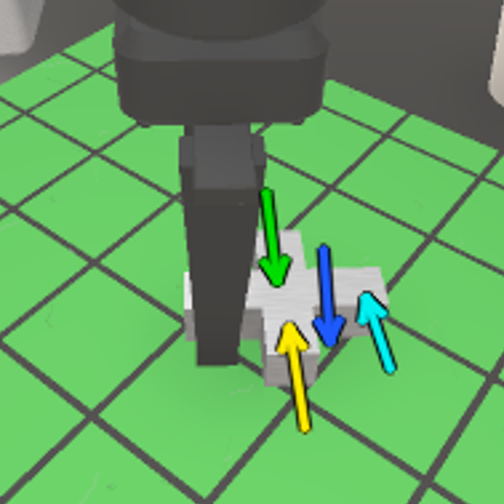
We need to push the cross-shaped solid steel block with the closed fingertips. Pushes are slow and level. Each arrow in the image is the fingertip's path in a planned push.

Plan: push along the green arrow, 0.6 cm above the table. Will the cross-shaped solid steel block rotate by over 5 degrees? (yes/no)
no
